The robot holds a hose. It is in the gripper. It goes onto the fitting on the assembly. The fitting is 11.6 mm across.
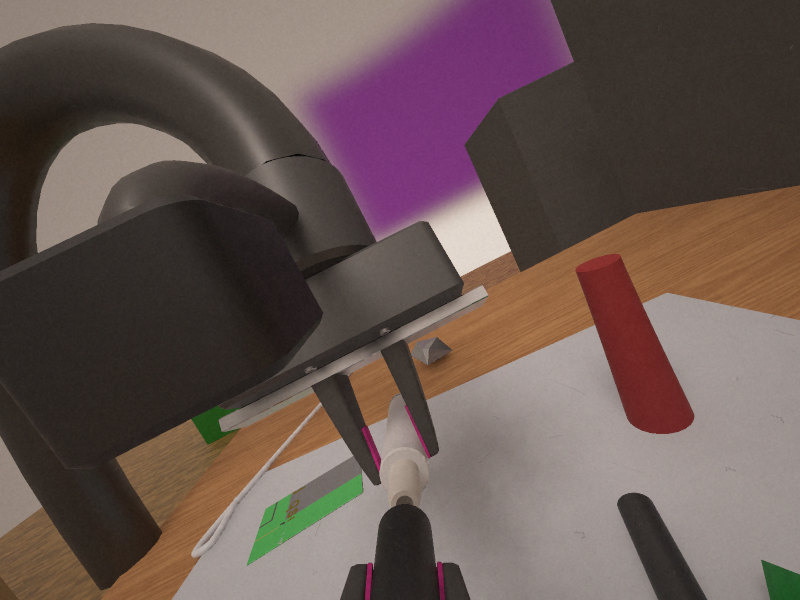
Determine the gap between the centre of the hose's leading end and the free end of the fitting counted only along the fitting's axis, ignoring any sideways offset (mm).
11.8 mm
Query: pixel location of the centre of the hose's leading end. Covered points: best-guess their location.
(404, 530)
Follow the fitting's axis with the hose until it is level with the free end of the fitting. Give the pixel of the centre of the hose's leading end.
(404, 504)
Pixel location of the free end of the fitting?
(404, 504)
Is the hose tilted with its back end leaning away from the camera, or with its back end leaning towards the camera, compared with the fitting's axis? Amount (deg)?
0°
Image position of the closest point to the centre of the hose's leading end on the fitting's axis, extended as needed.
(404, 530)
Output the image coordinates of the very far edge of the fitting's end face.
(404, 519)
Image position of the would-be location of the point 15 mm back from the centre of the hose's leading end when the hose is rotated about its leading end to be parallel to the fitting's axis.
(404, 576)
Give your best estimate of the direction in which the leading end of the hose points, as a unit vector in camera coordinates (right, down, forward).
[-0.01, 0.06, 1.00]
